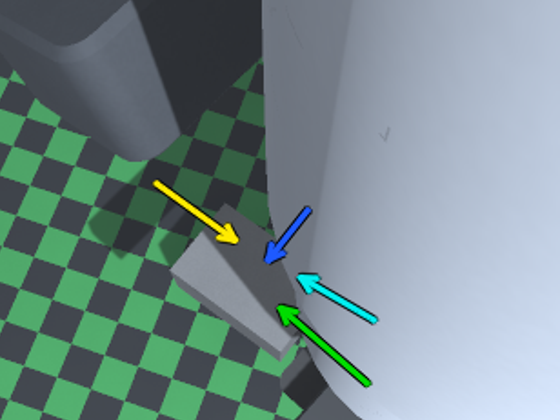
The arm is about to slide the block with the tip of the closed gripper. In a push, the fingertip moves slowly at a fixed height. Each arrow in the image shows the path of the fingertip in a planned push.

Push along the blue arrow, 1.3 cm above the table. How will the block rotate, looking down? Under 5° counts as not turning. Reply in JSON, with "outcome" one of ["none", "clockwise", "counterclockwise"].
{"outcome": "none"}
